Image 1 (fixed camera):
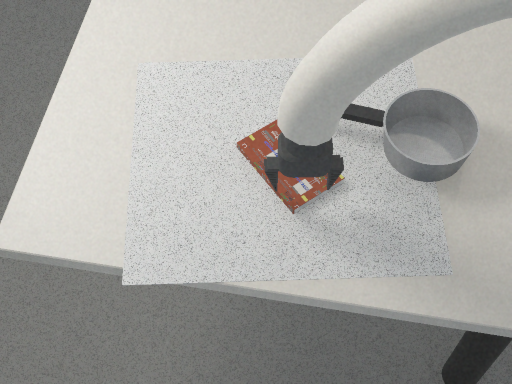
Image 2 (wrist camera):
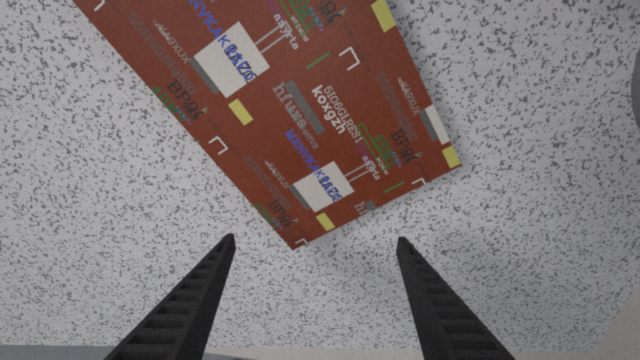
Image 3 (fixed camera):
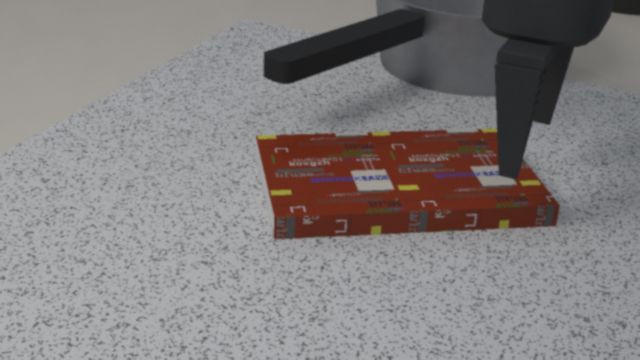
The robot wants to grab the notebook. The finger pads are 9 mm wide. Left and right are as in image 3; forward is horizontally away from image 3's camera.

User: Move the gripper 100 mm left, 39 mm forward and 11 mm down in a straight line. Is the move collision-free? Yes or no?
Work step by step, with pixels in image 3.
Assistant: Path of the gripper's tip: [526, 147] to [336, 130]
Height above the table: 35 mm to 24 mm
Nothing is in the way.
Answer: Yes
